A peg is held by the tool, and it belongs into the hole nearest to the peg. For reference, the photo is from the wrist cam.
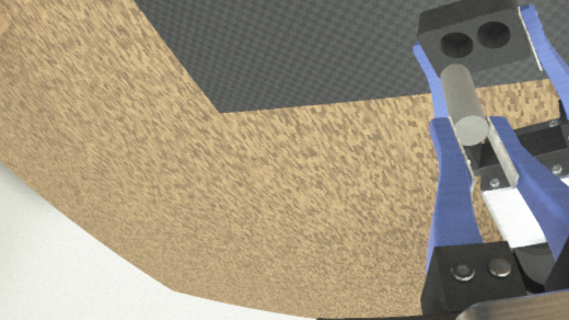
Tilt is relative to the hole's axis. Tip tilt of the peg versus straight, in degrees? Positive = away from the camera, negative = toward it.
+16.7°
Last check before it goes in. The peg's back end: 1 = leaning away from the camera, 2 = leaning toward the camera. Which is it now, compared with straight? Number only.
2
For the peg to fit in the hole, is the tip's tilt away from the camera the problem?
Yes
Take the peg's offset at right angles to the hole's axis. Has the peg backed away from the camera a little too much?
No
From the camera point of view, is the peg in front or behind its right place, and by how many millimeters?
In front, 2.1 mm
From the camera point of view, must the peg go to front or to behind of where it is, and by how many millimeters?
To behind, 2.1 mm
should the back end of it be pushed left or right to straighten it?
left
